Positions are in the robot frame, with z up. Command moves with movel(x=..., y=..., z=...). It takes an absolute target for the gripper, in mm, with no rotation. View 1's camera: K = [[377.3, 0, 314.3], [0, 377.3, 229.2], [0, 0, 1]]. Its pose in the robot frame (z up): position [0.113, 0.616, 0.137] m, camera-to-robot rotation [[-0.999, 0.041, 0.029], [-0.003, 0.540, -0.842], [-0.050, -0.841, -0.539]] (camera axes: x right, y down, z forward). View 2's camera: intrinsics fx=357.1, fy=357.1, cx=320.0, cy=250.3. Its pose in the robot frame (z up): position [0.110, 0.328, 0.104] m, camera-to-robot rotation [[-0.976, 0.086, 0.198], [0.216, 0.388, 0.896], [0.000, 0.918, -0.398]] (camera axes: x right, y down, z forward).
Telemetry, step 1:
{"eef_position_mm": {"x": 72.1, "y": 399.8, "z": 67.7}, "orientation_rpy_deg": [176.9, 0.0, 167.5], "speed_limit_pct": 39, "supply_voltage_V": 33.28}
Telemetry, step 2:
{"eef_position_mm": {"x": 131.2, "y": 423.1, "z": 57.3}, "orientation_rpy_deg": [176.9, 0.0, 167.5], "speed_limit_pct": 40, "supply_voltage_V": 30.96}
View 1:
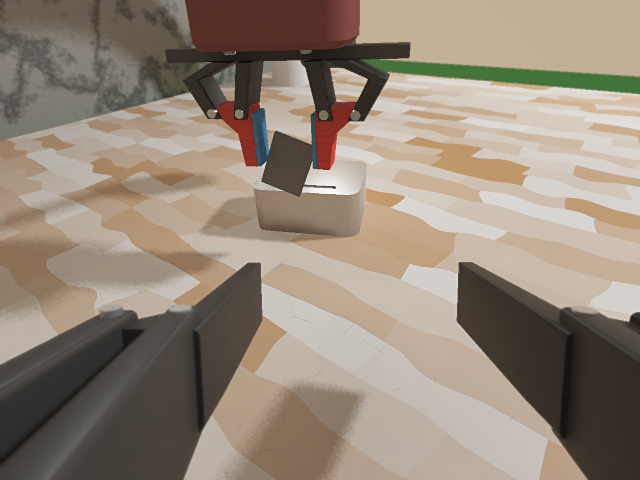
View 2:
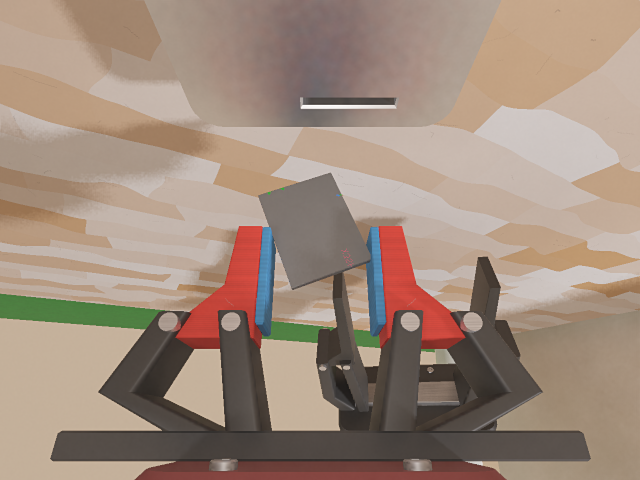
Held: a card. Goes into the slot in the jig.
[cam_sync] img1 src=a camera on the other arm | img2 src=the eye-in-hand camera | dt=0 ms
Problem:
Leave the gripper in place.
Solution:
movel(x=131.2, y=423.1, z=57.3)

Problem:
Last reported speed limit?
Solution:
40%

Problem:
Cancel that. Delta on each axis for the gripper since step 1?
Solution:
{"x": 59.1, "y": 23.3, "z": -10.4}

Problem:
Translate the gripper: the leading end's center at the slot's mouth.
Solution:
movel(x=110.9, y=403.0, z=47.9)
